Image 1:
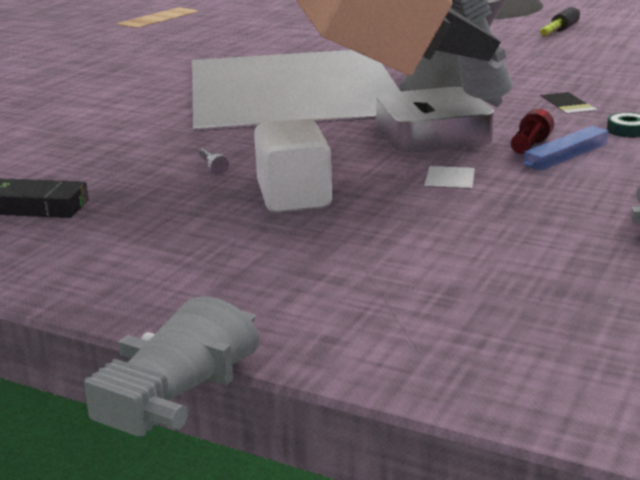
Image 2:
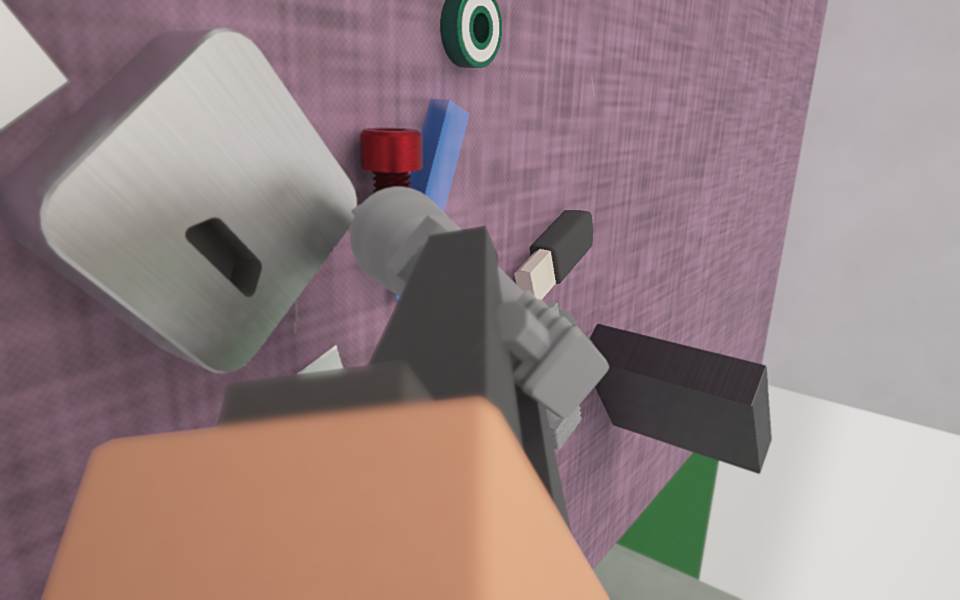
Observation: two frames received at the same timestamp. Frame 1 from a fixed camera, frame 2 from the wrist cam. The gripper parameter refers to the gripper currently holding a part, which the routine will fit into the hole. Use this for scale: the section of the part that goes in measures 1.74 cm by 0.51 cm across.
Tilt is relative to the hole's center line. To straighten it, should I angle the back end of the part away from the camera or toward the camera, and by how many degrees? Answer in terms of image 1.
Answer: Away from the camera, 14 degrees
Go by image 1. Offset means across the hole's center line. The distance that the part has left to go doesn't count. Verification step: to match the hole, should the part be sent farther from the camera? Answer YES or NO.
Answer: YES
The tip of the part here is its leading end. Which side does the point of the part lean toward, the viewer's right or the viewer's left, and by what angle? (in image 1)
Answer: The viewer's right, 16°
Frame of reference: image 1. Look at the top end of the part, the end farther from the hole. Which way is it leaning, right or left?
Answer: Left
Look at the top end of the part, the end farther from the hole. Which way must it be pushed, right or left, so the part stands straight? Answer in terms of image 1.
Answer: Right
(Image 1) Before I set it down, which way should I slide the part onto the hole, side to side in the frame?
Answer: Left
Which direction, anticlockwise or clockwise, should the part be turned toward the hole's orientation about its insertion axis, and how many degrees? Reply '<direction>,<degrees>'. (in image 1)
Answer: clockwise,13
